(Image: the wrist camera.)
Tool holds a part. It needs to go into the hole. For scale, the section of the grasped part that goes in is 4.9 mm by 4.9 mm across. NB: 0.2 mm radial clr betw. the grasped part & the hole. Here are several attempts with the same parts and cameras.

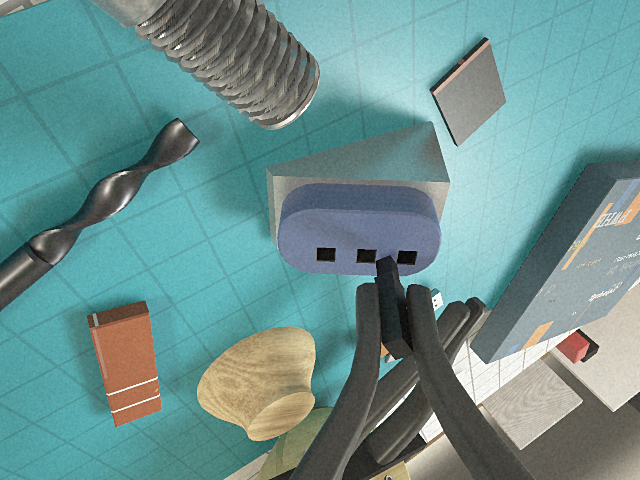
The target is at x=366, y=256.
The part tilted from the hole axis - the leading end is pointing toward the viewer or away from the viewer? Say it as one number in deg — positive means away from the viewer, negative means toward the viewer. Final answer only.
2
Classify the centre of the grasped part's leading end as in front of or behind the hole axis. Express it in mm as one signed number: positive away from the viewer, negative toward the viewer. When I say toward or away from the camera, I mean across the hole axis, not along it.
1
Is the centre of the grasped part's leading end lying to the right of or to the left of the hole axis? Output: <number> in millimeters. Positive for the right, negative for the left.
6
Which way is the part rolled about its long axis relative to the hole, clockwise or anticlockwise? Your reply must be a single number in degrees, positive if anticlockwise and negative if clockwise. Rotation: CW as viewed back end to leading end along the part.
32
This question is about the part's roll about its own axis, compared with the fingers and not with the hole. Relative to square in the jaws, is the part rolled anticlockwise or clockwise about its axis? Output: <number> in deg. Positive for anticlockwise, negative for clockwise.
32

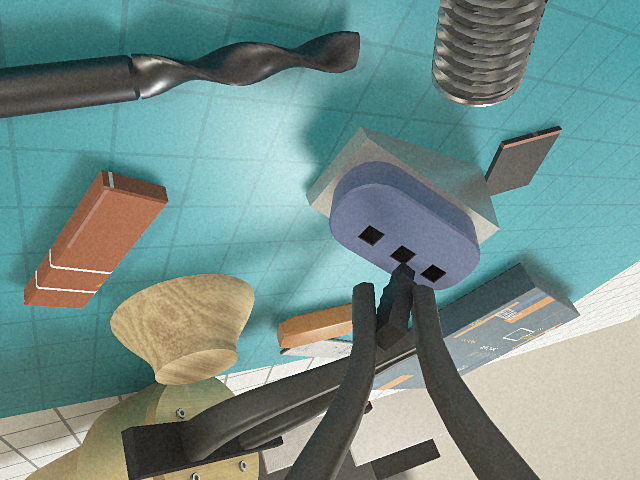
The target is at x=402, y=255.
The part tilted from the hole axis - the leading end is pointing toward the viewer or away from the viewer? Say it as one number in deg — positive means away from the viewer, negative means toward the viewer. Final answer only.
12
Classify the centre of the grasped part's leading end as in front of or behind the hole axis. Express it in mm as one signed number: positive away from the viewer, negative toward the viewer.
3
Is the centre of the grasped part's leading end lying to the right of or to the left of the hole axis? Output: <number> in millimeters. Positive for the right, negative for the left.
0
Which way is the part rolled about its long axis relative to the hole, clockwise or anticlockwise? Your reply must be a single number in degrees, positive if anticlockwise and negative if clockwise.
1
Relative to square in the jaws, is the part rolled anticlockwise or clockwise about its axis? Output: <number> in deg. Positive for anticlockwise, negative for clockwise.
-33

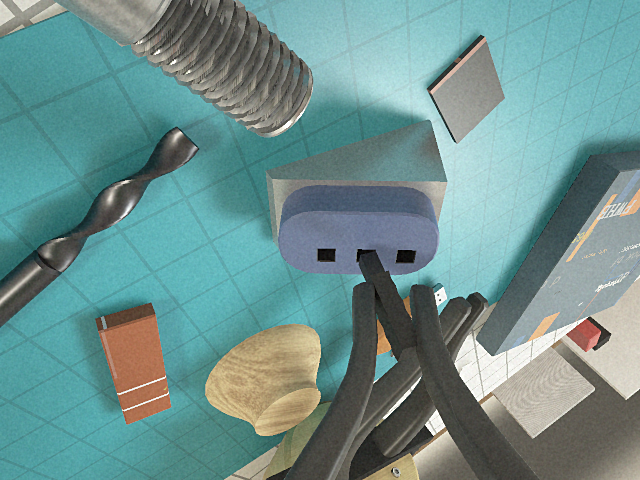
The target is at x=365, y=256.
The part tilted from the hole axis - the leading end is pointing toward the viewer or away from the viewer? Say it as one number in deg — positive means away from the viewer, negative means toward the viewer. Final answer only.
-12
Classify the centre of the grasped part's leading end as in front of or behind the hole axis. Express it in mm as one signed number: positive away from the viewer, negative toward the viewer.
-4
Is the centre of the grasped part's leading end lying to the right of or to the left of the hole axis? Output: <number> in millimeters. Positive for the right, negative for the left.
0
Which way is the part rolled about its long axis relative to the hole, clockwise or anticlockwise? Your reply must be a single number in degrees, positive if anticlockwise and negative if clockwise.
-2
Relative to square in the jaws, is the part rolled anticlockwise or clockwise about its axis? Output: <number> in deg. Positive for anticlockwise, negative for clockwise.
-2

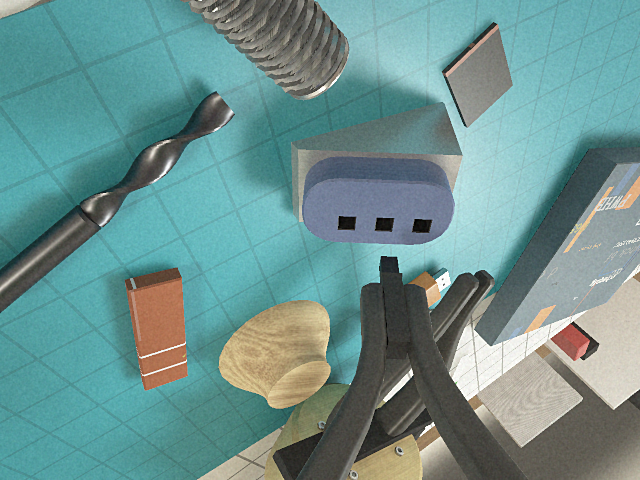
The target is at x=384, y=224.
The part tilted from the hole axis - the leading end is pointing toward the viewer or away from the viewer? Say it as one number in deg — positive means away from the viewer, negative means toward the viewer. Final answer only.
0
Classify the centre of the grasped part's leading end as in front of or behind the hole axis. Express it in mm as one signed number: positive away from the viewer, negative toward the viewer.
0
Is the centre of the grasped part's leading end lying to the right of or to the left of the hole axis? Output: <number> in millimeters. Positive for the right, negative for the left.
0
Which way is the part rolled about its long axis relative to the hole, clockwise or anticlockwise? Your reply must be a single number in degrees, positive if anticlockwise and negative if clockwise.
0
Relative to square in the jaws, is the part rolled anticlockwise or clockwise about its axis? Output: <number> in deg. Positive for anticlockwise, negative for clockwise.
0

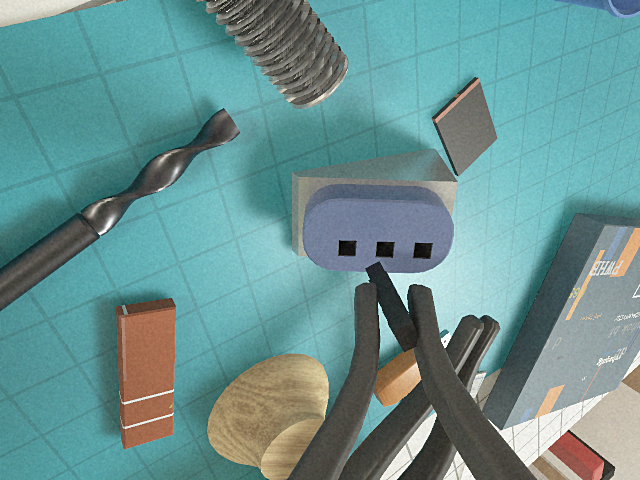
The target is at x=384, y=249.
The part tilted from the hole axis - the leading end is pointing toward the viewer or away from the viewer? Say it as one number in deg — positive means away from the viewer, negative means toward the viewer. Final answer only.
-3
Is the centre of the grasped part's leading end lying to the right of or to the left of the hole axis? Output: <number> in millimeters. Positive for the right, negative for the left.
-4
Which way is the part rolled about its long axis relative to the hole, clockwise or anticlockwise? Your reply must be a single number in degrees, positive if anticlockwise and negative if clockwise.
29
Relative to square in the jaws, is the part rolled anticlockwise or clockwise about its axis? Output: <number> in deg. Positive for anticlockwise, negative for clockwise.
29

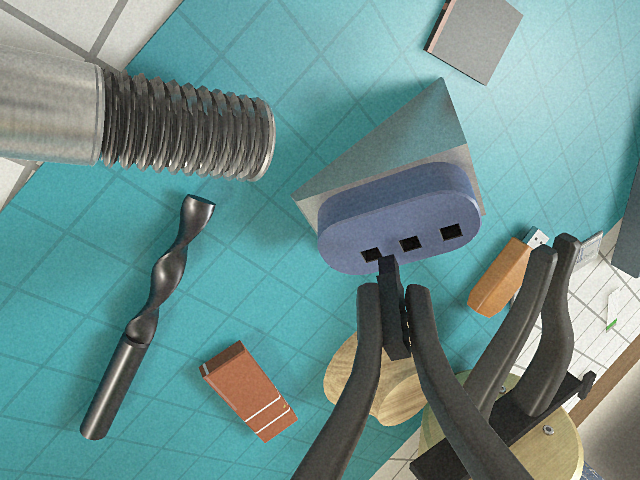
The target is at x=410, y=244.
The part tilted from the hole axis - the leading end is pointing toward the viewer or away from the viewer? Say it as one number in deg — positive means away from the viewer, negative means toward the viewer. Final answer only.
4
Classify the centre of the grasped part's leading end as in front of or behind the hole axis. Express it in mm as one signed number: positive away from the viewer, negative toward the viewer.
1
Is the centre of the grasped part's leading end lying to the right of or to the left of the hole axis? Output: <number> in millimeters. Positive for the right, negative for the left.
-7
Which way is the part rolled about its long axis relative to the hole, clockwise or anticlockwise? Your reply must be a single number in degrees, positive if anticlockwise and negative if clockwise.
-1
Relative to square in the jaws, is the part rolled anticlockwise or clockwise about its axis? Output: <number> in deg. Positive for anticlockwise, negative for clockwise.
25

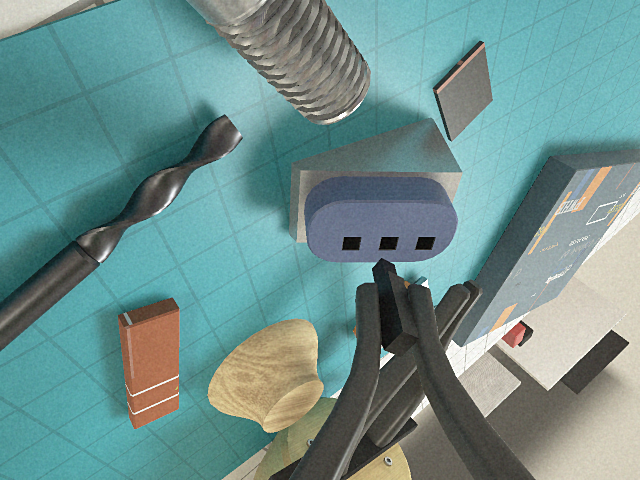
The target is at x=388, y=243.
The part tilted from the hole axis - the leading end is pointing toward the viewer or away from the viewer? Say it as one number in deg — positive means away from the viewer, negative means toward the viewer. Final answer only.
8
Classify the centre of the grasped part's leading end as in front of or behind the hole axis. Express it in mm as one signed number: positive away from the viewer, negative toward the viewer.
-3
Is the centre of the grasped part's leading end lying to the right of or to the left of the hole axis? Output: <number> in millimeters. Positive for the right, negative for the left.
-3
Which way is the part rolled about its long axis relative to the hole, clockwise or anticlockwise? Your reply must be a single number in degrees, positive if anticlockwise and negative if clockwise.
-28
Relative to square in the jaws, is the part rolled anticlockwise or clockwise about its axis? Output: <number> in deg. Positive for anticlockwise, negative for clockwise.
-31

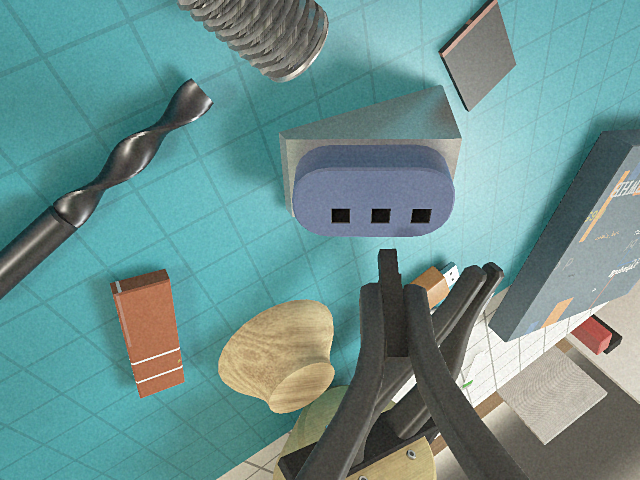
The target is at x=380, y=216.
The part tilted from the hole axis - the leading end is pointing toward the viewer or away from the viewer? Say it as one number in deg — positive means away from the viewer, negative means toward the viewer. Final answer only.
-22
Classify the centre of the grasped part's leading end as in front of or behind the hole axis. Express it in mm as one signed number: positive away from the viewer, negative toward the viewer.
4
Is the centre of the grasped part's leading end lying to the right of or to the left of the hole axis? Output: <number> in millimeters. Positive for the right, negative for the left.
1
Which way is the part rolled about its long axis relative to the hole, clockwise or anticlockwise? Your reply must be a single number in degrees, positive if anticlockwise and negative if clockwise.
-3
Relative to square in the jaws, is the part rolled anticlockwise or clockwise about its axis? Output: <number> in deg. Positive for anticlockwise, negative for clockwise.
-1
